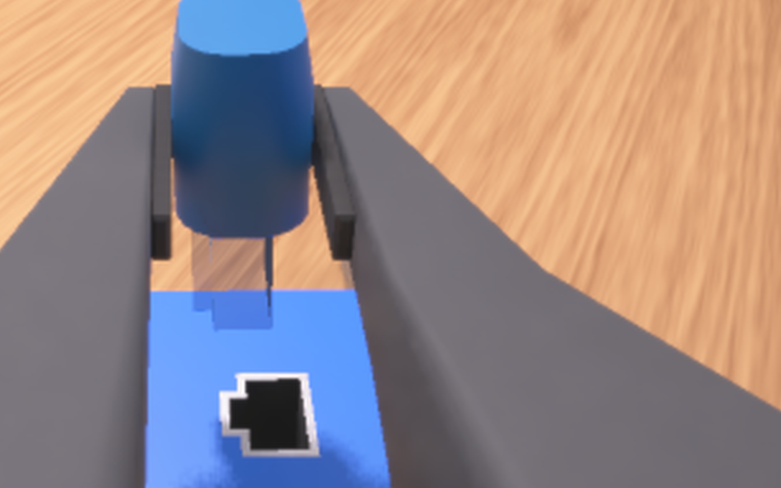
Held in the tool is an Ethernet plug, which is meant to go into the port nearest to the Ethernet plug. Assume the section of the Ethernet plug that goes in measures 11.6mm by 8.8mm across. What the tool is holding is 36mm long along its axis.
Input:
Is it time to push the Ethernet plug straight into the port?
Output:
Not yet. Swing the Ethernet plug's top 2° farther from the camera, pivoting on its bottom. Move the Ethernet plug 4.9 mm right and 3.9 mm closer to the camera. Then slide it straight in.
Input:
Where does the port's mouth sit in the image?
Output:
[276, 413]
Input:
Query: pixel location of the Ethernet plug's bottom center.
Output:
[239, 297]
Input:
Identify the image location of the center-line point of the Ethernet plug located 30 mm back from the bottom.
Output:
[240, 73]
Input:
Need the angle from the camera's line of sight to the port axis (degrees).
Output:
46°
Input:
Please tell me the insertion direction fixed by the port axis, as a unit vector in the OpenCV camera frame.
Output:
[0.01, 0.87, 0.50]
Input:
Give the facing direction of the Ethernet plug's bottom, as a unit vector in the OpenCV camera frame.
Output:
[0.03, 0.85, 0.53]
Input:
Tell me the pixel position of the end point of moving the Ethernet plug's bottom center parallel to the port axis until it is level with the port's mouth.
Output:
[236, 388]
